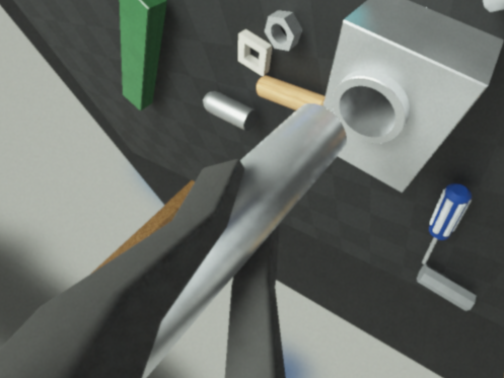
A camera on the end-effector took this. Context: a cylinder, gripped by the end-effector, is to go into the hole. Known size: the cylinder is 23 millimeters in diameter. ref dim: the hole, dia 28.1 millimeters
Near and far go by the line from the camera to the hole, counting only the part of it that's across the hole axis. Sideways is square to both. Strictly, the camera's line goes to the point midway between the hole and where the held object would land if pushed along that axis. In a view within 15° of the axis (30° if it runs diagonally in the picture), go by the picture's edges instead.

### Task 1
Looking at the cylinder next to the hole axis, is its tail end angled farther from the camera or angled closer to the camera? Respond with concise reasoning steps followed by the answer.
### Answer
If it were straight, the cylinder would be seen about 49° from end-on
It's seen about 52° from end-on
Its tail end leans 52 - 49 = 3° farther from the camera, so its tip points closer to the camera
Answer: farther
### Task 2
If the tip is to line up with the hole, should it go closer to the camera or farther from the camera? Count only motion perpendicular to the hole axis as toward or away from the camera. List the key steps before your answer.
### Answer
Tip at (323, 126), hole at (366, 113)
Gap along the axis ≈ 28.4 mm
Pushed straight in, it lands at (354, 89)
Its miss has a component of 11.6 px closer to the camera
Scale that way ≈ 1.72 px/mm
Offset = 11.6 / 1.72 = 6.7 mm
Answer: farther
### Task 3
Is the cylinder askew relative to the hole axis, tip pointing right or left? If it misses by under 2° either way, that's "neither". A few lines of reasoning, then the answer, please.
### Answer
Tip at (323, 126)
30 mm back along its center line: (273, 177)
If it were straight, that would be at (279, 179)
The difference has a component of 5.8 px left
At about 2.99 px/mm, that's 5.8 / 2.99 = 1.9 mm
Its tail end leans asin(1.9 / 30) = 4° that way, so its tip points right
Answer: right
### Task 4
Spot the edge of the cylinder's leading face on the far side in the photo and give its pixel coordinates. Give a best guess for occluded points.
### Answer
(315, 138)
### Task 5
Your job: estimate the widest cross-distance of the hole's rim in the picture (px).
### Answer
61
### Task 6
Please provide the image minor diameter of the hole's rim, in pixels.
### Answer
46
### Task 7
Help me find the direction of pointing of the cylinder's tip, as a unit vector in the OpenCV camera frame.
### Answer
[0.58, -0.63, 0.51]
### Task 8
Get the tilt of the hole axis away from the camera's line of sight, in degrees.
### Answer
42
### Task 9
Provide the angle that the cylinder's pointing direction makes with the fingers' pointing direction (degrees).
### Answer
37
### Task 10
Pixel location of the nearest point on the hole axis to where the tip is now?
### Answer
(337, 151)
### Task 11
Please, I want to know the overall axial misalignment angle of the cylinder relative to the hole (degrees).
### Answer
5
